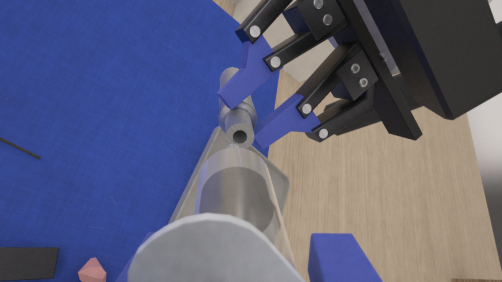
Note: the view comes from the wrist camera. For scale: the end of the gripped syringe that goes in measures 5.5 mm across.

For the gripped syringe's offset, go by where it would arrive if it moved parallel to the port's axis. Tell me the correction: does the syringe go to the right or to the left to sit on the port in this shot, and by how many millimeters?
To the right, 3.1 millimeters
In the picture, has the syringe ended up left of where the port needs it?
Yes
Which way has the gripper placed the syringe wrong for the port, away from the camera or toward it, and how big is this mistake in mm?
Toward the camera, 2.9 mm.
